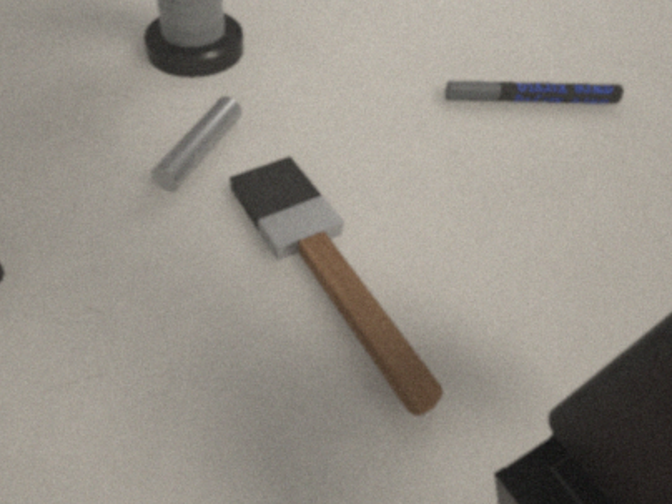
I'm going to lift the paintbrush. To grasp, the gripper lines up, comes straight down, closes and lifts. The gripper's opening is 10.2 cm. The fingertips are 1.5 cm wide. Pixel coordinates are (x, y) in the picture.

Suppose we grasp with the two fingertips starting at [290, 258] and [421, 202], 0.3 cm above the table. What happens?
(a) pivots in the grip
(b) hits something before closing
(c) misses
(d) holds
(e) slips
b
